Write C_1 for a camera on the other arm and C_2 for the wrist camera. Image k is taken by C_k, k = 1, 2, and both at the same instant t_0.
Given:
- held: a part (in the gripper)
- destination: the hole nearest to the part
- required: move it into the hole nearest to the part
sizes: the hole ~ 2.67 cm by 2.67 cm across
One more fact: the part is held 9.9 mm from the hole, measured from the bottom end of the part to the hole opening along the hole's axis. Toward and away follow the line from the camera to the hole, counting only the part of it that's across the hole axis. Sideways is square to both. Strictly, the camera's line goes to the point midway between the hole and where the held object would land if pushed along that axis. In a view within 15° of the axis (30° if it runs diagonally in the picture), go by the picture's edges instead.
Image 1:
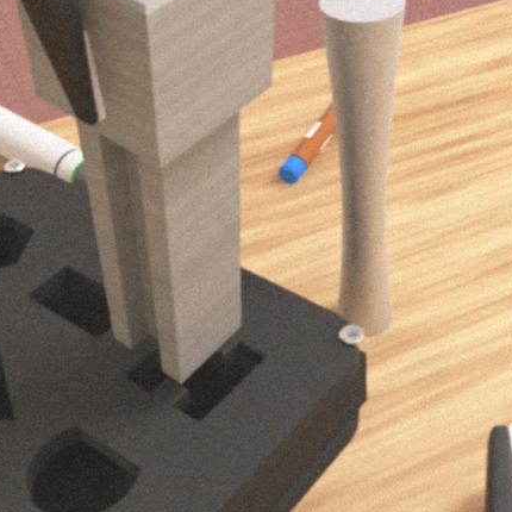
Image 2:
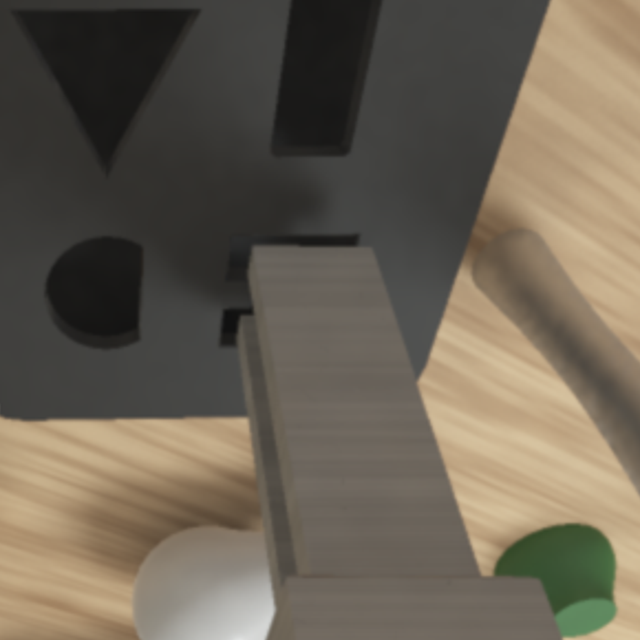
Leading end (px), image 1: (178, 331)
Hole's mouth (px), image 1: (195, 365)
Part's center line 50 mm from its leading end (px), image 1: (166, 196)
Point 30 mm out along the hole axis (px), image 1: (180, 284)
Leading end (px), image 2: (300, 295)
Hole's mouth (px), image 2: (285, 293)
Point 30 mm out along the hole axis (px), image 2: (314, 370)
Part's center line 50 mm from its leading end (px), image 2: (342, 481)
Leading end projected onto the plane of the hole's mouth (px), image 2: (291, 272)
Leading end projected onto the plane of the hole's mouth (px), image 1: (183, 356)
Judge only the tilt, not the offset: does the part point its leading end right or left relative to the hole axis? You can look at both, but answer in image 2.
Right
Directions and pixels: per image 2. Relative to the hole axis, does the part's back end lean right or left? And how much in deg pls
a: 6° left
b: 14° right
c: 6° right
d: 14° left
a
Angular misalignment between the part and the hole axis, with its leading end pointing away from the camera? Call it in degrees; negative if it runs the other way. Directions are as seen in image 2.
-7
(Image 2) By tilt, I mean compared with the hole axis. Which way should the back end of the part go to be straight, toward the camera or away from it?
Toward the camera, by 7°.
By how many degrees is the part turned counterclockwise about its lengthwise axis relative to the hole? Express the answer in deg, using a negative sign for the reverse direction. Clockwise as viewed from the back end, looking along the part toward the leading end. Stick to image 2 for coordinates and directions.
0
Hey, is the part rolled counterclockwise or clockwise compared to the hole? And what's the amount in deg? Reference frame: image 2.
0°
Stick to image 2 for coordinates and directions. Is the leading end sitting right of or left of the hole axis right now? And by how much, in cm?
Right, 0.27 cm
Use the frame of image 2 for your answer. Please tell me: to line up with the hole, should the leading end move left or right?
Left
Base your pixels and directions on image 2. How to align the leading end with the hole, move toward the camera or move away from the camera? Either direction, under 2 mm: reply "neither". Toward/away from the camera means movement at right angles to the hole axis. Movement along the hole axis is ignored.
Away
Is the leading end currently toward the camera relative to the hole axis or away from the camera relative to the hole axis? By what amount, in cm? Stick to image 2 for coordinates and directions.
Toward, 0.42 cm
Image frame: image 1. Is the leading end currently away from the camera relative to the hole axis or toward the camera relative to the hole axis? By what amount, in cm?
Away, 0.42 cm
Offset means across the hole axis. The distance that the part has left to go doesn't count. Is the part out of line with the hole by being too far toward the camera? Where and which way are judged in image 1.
No
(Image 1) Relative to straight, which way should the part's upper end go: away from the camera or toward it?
Its upper end should go away from the camera.
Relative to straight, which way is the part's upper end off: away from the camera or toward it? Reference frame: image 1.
Its upper end is off toward the camera.
